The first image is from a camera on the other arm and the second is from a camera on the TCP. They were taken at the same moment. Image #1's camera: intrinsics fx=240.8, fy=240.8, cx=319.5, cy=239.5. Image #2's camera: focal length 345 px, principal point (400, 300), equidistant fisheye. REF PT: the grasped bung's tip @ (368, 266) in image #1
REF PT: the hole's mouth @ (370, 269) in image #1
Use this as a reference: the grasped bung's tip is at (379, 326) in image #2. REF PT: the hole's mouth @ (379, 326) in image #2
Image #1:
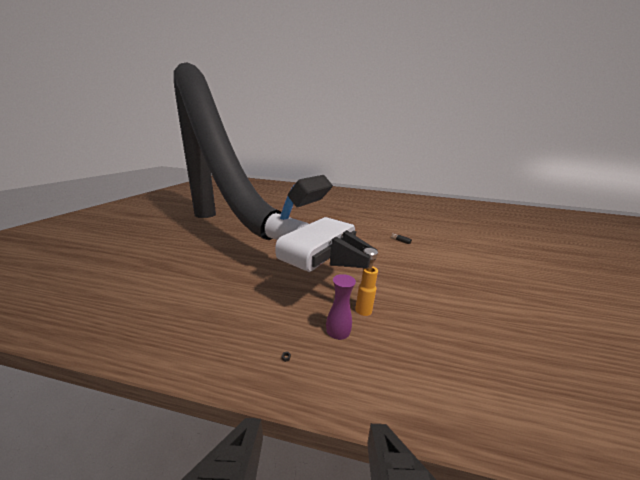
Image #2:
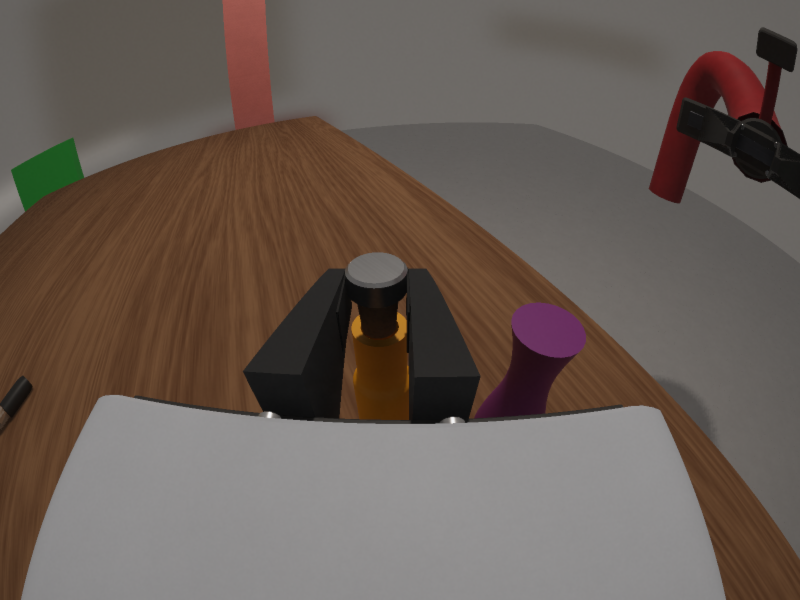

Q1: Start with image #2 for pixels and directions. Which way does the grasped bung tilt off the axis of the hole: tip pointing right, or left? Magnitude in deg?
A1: 0.0°
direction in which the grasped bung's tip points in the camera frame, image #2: [0.00, 0.78, 0.62]
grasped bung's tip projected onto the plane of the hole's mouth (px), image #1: (367, 268)
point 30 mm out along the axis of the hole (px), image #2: (376, 255)
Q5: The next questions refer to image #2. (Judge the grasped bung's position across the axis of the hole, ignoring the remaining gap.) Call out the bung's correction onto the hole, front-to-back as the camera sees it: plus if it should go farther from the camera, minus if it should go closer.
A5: +4.0 mm
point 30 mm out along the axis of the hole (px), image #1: (373, 250)
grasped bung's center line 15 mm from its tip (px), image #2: (377, 292)
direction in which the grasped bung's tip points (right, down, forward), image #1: [-0.06, 0.91, 0.41]
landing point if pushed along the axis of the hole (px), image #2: (379, 334)
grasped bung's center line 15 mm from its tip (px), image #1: (369, 257)
